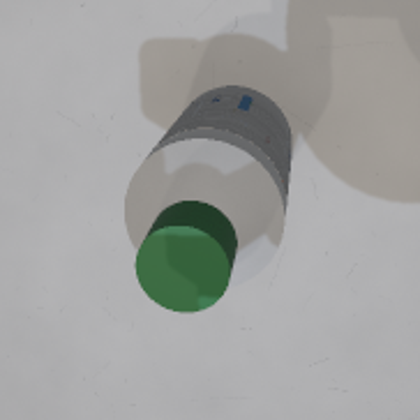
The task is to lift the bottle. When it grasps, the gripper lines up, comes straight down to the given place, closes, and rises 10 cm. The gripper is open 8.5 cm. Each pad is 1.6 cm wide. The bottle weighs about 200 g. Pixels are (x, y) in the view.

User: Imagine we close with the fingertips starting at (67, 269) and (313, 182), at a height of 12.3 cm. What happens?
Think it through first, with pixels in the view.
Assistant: Way in: clear.
The fingers overlap it by 1.6 cm from their tips.
Width at the pads: 2.7 cm
Once gripped, the pads press on it about 5° from head-on.
Weight: about 200 g
Center of mass: (217, 181), 0.8 cm horizontally from the middle of where it's gripped
The pads can hold that.
Answer: It's held firmly, and lifts cleanly.
